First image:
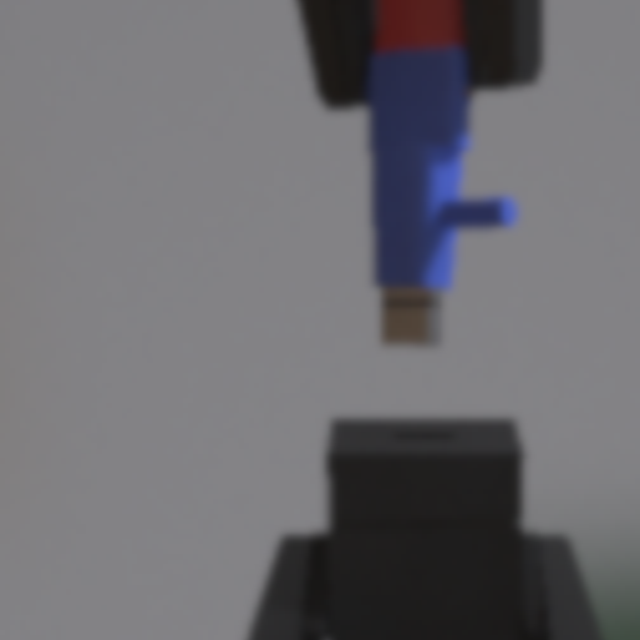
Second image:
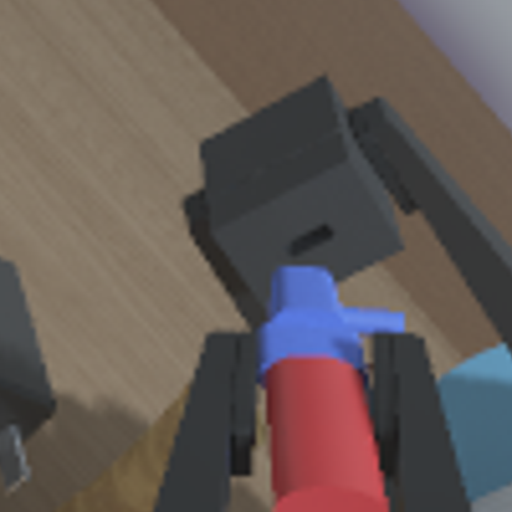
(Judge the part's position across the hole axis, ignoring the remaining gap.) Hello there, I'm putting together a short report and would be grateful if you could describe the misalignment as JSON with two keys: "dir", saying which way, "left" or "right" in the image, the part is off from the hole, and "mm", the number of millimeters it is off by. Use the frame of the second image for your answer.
{"dir": "left", "mm": 2}

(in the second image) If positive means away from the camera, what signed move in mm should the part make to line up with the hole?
+2 mm

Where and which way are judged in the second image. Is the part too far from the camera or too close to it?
Too close to the camera, by 2 mm.

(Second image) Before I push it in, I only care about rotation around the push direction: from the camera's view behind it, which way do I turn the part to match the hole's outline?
Counterclockwise

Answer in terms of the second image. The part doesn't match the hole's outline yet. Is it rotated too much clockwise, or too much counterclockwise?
It's rotated too much clockwise.

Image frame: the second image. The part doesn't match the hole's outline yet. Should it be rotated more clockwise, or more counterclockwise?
It should be rotated more counterclockwise.

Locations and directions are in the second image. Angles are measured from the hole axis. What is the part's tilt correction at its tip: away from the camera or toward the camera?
The tip needs 12° toward the camera.
